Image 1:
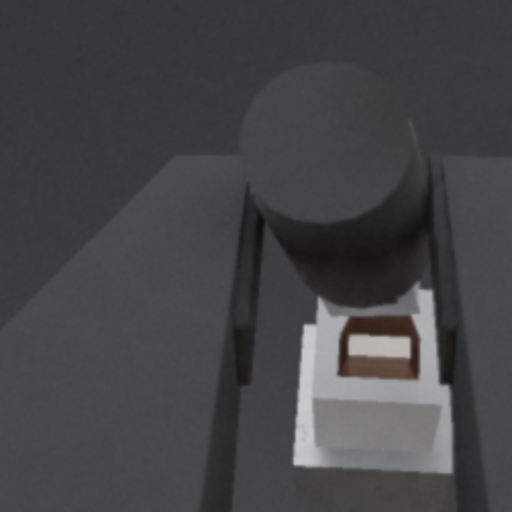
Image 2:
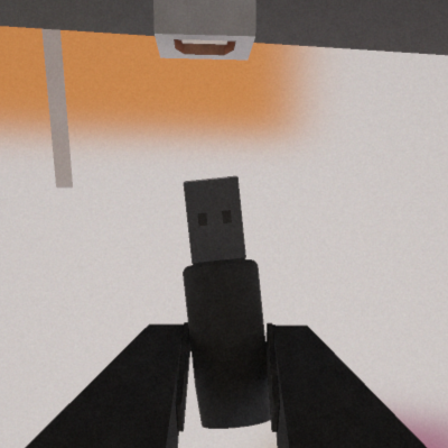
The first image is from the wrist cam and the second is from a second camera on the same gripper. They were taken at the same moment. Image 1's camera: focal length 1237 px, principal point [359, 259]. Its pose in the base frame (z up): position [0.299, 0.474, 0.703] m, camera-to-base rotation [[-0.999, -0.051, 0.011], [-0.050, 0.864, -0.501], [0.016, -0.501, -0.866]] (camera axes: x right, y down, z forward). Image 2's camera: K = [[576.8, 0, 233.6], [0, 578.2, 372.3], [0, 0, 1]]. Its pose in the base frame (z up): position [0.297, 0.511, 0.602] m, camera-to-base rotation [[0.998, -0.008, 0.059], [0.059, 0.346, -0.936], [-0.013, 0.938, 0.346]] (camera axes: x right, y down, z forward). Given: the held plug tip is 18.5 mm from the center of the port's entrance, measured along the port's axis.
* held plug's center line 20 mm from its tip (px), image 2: [225, 317]
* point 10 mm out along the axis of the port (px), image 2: [205, 123]
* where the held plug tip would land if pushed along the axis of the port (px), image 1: [370, 351]

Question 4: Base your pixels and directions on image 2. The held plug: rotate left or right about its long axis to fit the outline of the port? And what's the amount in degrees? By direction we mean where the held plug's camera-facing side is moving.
3 deg right

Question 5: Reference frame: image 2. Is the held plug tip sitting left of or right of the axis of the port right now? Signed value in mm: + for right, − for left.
1

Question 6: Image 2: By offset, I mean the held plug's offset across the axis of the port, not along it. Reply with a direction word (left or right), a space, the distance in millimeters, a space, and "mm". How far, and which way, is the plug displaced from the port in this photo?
right 1 mm
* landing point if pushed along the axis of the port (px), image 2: [211, 46]
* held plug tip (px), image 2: [211, 184]
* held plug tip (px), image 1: [374, 276]
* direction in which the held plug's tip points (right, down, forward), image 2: [-0.10, -0.99, -0.08]
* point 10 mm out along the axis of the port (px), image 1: [382, 305]

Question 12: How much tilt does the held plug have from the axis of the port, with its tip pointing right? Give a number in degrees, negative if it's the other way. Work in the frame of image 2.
-6
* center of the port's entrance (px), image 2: [204, 47]

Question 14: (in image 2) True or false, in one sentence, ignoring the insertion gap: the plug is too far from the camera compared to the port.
False, it is not too far from the camera.

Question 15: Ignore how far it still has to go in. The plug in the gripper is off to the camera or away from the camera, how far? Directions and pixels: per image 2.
To the camera, 1 mm.

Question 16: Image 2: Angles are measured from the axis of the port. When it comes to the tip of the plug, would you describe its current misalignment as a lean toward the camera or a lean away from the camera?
Away
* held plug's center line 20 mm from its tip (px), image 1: [352, 214]
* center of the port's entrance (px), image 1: [379, 343]

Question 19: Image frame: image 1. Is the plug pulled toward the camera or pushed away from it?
pulled

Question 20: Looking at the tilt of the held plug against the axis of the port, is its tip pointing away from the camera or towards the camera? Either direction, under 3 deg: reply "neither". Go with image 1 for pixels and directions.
away

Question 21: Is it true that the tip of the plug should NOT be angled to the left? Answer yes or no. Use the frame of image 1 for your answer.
no

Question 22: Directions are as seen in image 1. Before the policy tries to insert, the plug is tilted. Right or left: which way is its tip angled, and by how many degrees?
Right, 6 degrees
